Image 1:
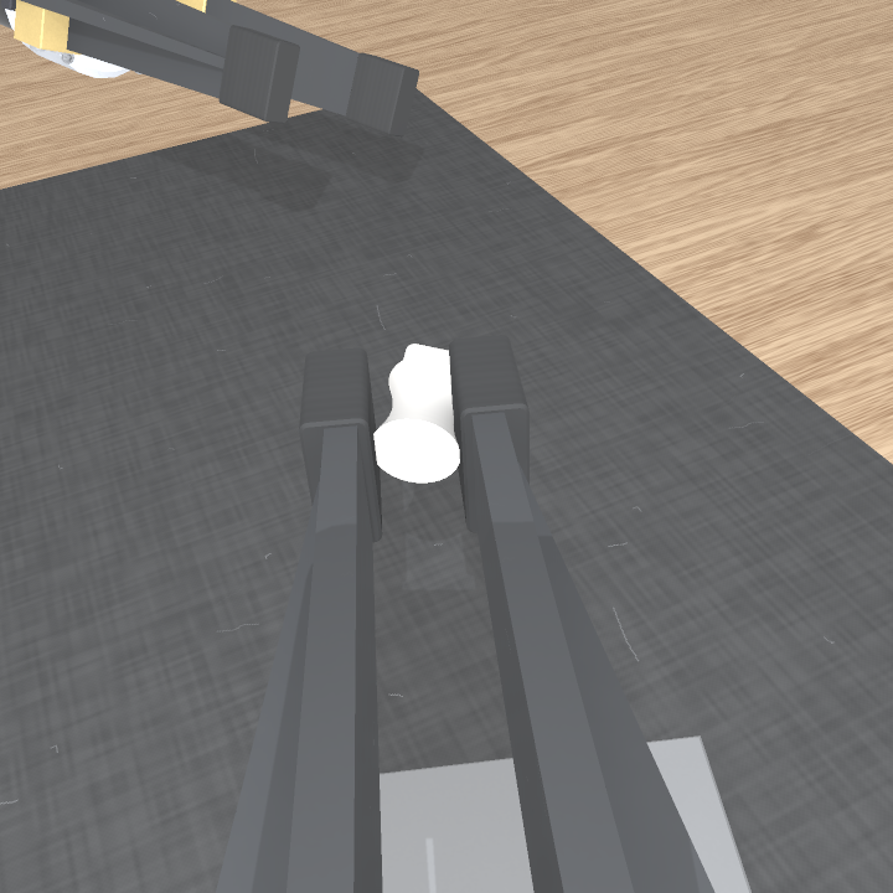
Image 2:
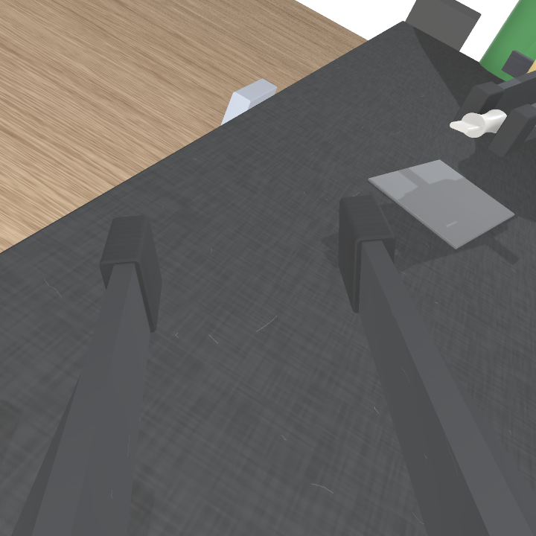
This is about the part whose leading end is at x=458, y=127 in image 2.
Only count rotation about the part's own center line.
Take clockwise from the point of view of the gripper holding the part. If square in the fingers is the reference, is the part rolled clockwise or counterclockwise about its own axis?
clockwise
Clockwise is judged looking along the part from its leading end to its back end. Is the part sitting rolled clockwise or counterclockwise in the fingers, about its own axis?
counterclockwise
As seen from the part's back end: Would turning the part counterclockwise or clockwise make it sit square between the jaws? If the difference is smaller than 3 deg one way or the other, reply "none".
counterclockwise
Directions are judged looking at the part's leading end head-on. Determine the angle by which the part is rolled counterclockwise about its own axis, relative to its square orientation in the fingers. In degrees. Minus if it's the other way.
14
